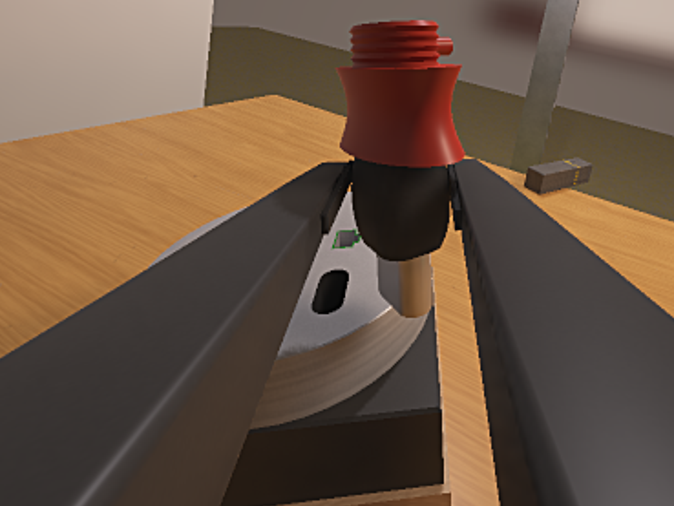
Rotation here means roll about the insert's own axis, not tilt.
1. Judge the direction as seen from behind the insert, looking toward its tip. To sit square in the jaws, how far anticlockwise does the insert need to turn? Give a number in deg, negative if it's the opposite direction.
-30
